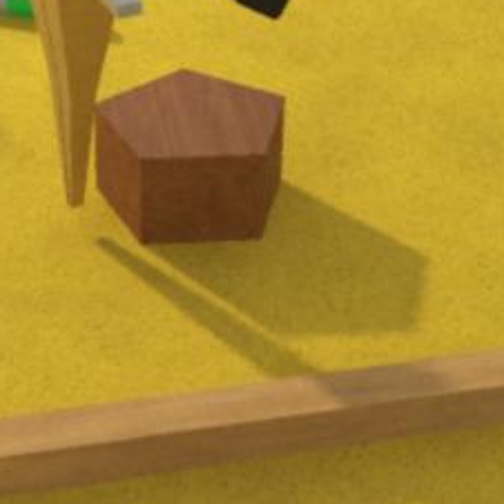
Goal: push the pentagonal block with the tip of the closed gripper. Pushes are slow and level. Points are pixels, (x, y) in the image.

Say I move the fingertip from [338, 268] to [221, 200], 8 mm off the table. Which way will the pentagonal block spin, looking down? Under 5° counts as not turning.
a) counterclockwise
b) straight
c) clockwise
b

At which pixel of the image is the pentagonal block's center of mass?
[192, 157]

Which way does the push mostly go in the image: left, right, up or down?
left
